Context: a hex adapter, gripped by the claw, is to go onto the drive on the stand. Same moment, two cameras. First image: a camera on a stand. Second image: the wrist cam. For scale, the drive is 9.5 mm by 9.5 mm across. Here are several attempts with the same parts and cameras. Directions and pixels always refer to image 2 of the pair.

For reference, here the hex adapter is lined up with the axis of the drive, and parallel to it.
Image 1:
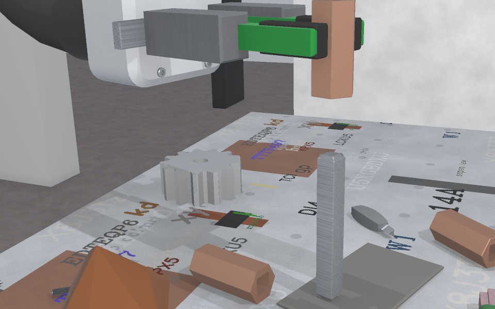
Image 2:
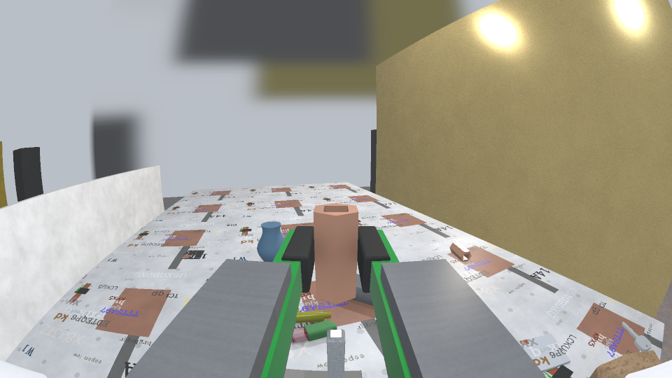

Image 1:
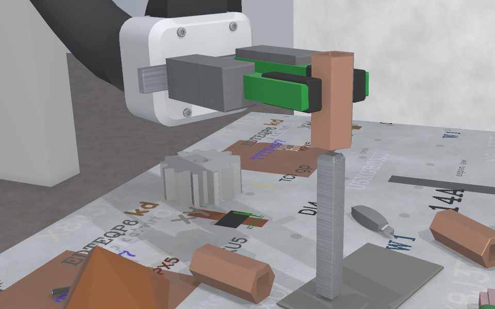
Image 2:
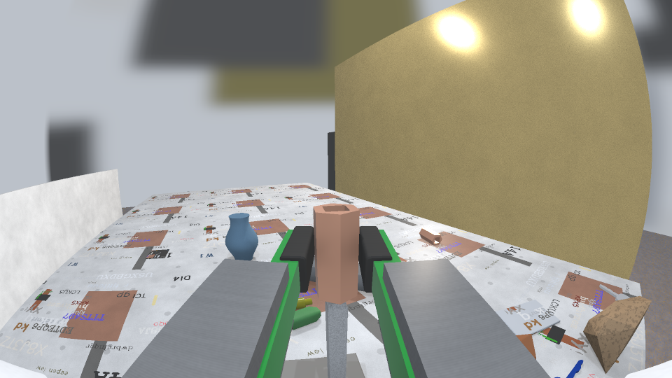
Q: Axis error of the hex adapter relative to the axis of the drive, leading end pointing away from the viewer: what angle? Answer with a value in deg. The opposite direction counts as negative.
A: 0
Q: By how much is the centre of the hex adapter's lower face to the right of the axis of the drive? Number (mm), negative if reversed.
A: 0

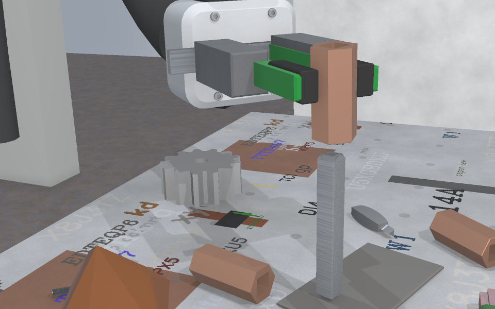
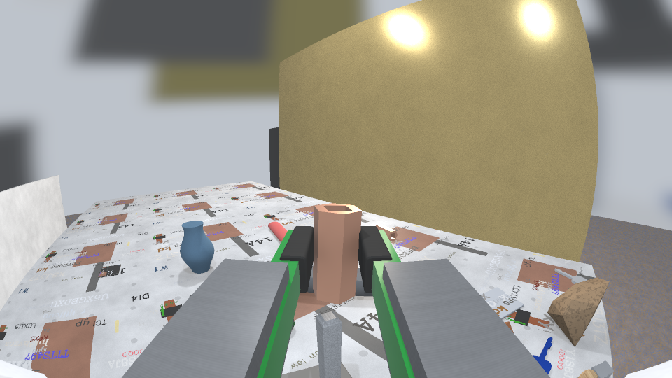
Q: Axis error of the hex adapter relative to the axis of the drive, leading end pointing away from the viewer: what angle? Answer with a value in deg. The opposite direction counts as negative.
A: -2
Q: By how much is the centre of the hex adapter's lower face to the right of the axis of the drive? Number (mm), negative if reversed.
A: 2

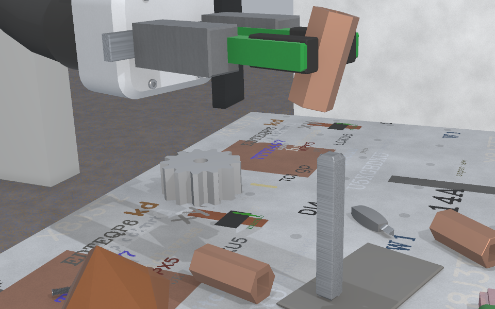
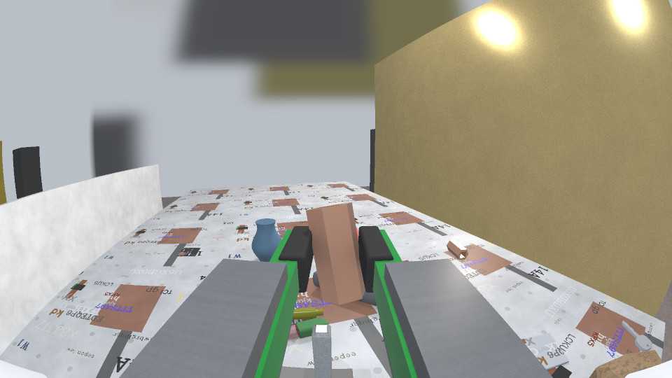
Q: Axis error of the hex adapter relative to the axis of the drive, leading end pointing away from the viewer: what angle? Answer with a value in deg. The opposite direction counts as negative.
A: -12
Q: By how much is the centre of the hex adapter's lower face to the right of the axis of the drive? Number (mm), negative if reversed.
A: 11
